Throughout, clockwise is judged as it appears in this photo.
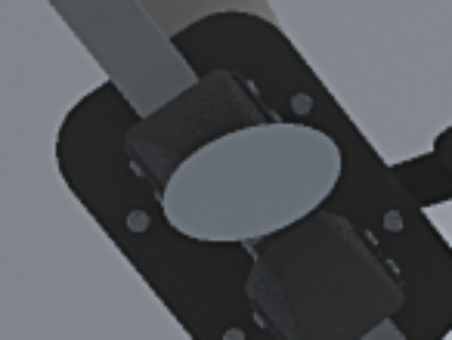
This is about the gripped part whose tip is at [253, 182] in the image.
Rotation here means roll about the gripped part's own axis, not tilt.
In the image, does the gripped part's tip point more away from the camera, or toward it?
Toward
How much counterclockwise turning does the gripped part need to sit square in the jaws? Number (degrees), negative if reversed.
16
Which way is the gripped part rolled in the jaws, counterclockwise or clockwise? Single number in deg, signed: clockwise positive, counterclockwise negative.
16
